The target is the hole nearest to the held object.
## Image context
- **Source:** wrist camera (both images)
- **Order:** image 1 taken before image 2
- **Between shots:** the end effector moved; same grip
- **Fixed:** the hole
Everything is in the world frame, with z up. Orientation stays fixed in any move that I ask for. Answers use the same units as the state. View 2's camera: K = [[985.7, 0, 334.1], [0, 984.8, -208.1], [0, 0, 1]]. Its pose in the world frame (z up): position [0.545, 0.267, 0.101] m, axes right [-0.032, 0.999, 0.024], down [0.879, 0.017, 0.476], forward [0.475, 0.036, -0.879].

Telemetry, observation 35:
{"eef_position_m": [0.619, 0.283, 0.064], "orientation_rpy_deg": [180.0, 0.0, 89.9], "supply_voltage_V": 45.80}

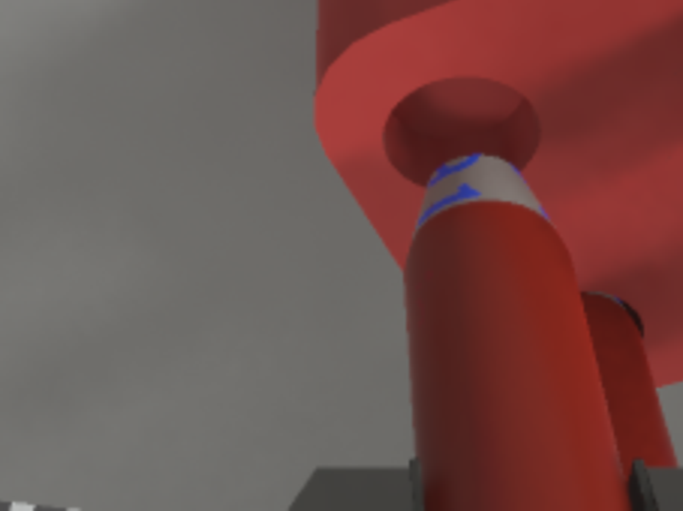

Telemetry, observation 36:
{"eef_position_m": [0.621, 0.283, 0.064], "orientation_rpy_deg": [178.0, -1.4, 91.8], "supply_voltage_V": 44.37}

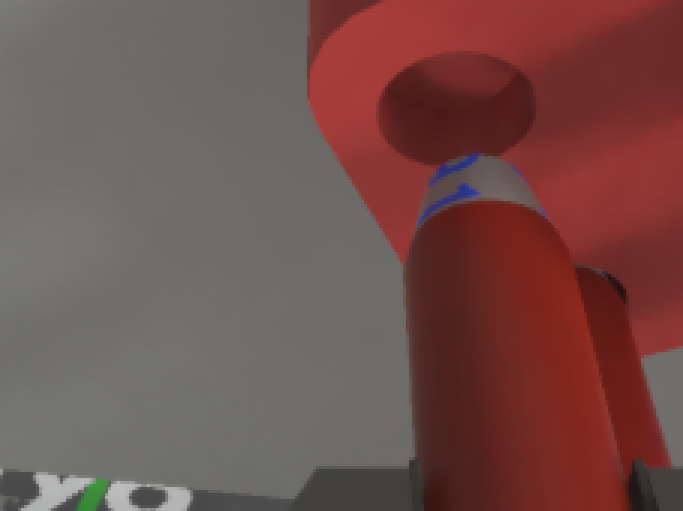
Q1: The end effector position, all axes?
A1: [0.621, 0.283, 0.064]

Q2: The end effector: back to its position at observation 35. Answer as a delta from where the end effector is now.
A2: [-0.002, 0.000, 0.000]
